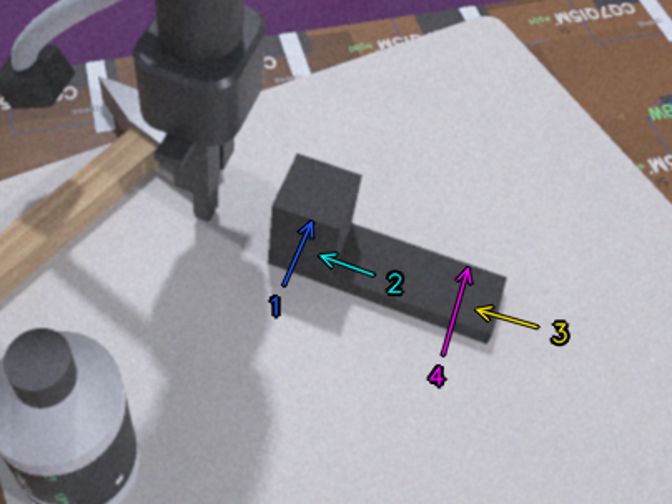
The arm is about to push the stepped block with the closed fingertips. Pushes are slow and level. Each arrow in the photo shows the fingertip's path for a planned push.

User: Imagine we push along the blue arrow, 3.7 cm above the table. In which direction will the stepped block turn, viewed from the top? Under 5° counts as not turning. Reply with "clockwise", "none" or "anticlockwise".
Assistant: clockwise
